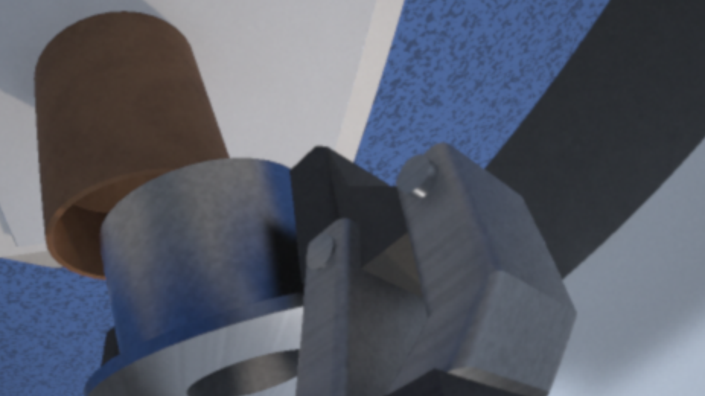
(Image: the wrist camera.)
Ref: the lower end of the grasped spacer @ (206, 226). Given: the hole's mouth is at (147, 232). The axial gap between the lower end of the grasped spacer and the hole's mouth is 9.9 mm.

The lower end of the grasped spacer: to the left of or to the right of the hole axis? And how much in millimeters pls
Right, 11.5 mm

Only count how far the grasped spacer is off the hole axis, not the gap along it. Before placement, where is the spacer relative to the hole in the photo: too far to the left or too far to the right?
It's too far to the right.

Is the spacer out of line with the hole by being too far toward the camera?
Yes

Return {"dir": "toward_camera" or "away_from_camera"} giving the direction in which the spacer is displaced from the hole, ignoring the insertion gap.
{"dir": "toward_camera"}

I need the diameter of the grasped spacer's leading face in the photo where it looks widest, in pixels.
214 px

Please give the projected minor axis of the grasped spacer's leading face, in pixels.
109 px

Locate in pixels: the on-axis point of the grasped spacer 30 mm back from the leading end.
(253, 376)

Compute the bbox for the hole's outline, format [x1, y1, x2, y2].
[52, 173, 239, 277]

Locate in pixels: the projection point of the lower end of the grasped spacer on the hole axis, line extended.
(157, 272)

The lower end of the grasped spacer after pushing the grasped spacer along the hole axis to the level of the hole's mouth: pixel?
(194, 184)

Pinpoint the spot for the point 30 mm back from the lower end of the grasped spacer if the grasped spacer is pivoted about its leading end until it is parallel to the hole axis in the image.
(253, 376)

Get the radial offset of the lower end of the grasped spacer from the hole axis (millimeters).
17.5 mm
